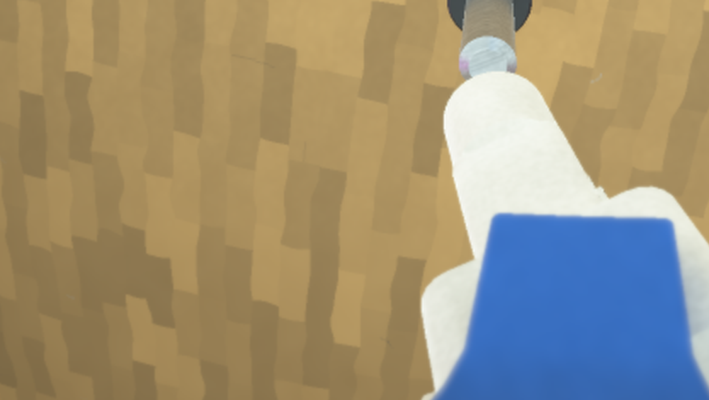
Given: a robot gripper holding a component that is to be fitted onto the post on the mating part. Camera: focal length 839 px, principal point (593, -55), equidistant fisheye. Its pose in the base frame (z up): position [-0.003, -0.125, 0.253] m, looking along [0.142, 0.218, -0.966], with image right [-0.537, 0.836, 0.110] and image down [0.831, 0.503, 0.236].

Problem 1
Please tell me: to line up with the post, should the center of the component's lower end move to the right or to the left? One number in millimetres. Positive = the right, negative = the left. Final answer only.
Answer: -1
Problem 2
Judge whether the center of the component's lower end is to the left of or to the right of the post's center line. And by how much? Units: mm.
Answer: right, 1 mm
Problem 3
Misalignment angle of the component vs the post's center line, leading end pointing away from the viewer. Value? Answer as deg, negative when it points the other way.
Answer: 1
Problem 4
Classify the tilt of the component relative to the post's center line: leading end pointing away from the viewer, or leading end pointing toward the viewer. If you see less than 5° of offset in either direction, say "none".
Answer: none
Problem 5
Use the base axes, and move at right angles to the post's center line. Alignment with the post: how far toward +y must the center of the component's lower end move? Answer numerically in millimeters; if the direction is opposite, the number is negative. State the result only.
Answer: -1
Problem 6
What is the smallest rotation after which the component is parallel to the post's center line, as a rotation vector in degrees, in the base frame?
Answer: [7, 5, 0]
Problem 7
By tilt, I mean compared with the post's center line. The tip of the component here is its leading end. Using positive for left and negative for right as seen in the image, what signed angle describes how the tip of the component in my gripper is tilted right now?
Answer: 9°
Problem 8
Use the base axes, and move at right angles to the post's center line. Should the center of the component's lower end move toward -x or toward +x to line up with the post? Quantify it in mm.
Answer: +x, 1 mm
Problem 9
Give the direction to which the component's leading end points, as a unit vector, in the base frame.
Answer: [0.09, -0.13, -0.99]
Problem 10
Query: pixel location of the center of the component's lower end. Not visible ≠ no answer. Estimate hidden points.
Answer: (495, 119)
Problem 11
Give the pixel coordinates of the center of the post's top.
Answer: (487, 67)
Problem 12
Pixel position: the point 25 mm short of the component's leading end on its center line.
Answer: (531, 209)
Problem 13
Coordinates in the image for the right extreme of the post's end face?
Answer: (506, 67)
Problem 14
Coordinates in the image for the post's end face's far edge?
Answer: (487, 85)
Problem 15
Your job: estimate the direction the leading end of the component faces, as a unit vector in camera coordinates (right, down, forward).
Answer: [-0.27, -0.22, 0.94]
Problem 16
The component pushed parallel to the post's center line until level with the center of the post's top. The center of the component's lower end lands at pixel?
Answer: (495, 62)
